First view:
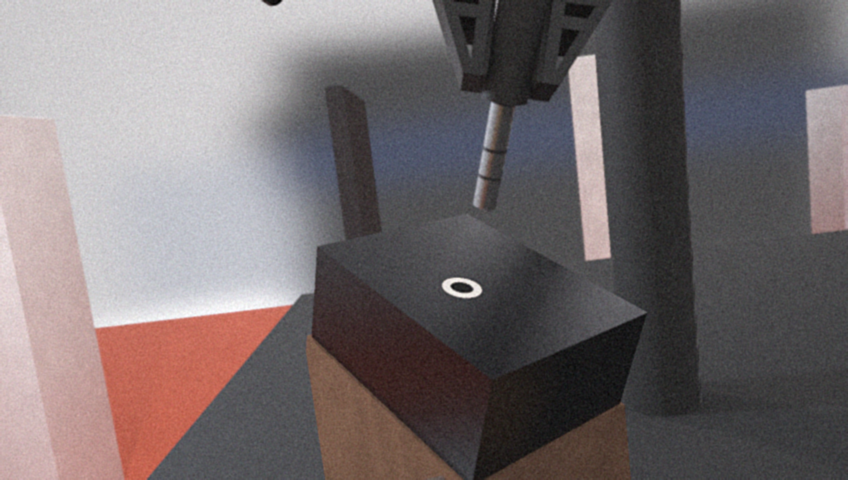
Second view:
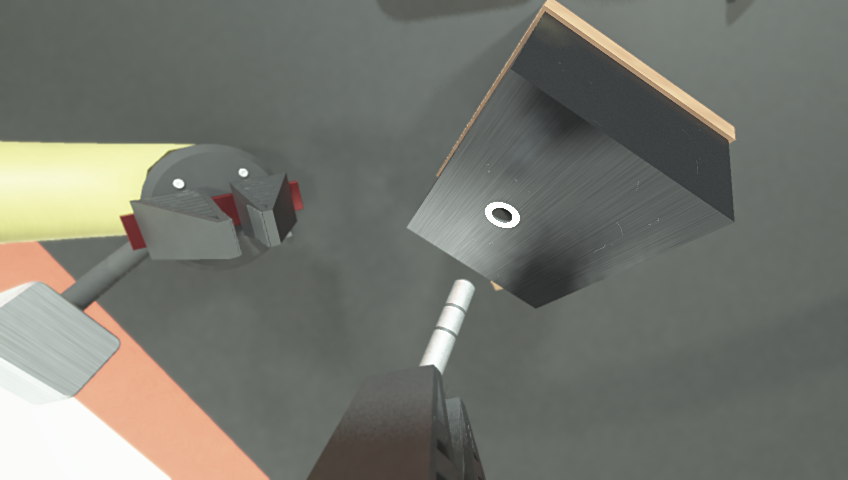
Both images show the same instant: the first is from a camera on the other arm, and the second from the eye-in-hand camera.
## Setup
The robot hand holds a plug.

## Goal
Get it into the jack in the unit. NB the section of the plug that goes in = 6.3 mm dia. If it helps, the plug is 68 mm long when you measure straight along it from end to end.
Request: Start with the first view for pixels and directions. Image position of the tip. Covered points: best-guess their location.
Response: (484, 208)
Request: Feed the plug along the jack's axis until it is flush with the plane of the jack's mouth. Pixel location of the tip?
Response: (469, 294)
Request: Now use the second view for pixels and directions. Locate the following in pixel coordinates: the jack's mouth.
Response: (502, 215)
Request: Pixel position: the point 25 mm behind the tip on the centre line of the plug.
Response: (434, 361)
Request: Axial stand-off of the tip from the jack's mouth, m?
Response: 0.027 m
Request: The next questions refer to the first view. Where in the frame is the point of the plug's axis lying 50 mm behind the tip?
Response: (519, 18)
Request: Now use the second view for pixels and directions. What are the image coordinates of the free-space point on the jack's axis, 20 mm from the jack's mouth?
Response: (482, 261)
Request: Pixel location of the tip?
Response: (465, 283)
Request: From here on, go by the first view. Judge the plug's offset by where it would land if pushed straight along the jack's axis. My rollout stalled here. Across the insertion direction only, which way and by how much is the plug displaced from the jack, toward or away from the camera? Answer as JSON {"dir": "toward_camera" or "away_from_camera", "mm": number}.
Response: {"dir": "toward_camera", "mm": 3}
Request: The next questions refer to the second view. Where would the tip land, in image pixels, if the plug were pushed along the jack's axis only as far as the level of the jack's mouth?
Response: (493, 219)
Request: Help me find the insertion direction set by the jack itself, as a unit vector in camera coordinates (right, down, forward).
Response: [0.42, -0.73, 0.54]
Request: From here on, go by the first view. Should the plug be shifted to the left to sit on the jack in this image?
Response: Yes
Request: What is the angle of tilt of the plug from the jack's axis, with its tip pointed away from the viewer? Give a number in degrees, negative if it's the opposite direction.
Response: -2
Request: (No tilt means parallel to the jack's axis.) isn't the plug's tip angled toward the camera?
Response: yes
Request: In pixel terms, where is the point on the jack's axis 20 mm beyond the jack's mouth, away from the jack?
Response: (472, 225)
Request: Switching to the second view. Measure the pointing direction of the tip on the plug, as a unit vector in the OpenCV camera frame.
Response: [0.39, -0.74, 0.54]
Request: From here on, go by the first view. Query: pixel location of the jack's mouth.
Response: (461, 287)
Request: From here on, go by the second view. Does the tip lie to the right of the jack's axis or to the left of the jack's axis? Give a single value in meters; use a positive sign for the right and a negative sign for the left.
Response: -0.002
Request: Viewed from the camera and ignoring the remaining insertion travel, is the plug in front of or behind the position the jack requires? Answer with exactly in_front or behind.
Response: behind
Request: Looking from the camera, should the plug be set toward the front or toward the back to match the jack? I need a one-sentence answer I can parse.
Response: It should be set toward the front.
